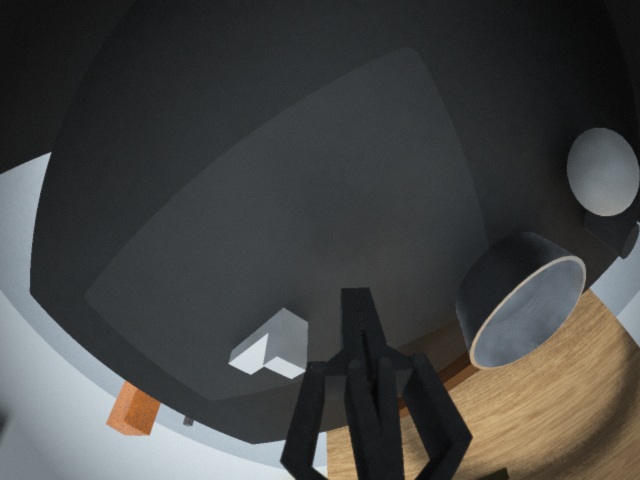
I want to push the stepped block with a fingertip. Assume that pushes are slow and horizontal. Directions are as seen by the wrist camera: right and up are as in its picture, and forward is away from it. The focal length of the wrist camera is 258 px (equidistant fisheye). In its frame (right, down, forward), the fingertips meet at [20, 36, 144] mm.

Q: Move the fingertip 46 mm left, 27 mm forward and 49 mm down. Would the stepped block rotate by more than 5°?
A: No

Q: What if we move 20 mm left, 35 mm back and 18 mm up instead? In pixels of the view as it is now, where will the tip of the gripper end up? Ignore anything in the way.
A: [318, 283]

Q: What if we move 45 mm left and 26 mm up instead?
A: [274, 257]
